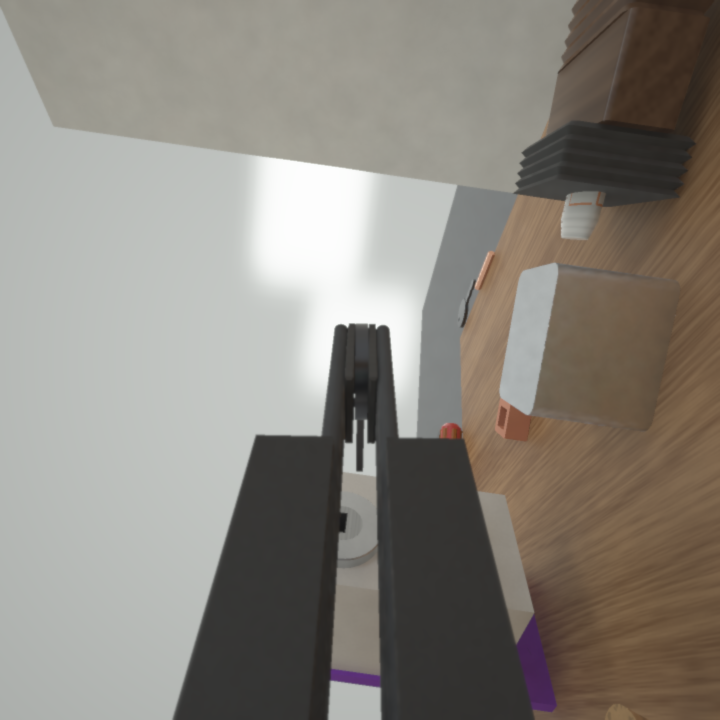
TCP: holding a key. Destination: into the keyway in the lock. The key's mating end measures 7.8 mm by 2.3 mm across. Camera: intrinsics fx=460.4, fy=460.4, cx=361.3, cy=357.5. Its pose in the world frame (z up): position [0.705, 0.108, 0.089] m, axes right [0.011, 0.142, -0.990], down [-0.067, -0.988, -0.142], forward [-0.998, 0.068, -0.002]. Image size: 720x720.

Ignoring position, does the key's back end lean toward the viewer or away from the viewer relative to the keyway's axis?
Toward
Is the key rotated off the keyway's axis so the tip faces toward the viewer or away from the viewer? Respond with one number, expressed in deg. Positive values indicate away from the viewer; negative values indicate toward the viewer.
2
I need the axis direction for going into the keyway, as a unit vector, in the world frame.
[-0.58, -0.82, 0.00]
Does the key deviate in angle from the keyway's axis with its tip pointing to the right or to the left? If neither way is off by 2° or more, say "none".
Right
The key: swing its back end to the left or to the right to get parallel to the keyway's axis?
Right
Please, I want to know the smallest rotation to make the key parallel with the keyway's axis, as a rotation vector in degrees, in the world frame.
[-5, 3, 2]
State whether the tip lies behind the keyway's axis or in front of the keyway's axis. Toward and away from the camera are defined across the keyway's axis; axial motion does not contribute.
Behind
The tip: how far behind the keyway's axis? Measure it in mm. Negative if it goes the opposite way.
3.8
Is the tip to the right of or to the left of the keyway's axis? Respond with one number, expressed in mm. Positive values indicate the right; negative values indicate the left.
2.7
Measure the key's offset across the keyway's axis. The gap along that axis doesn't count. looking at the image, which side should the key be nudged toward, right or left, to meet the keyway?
left
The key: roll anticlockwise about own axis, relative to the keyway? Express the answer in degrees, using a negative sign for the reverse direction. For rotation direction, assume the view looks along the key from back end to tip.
4
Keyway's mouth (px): [342, 522]
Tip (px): [359, 469]
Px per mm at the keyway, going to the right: 2.9
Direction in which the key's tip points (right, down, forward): [-0.02, 0.83, 0.55]
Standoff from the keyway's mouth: 22.0 mm
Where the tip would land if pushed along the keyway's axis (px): [351, 514]
